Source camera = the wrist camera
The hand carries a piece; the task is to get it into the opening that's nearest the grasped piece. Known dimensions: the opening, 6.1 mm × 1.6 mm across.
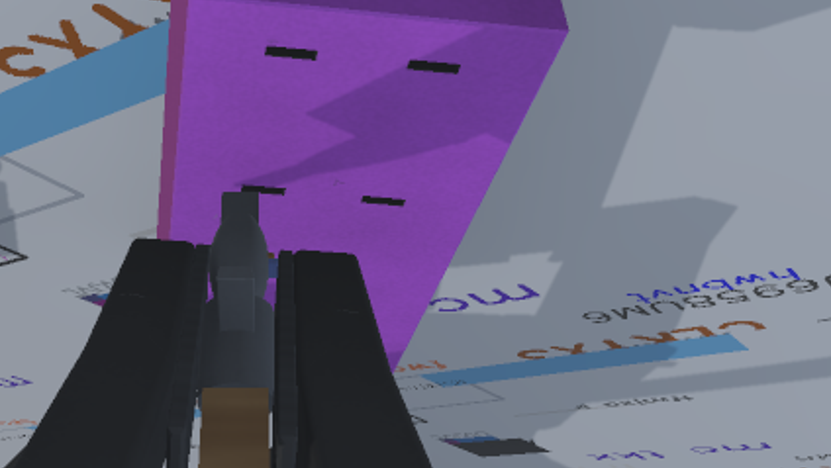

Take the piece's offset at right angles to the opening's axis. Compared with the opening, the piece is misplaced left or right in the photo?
Left
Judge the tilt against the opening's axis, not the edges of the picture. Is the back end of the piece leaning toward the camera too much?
Yes
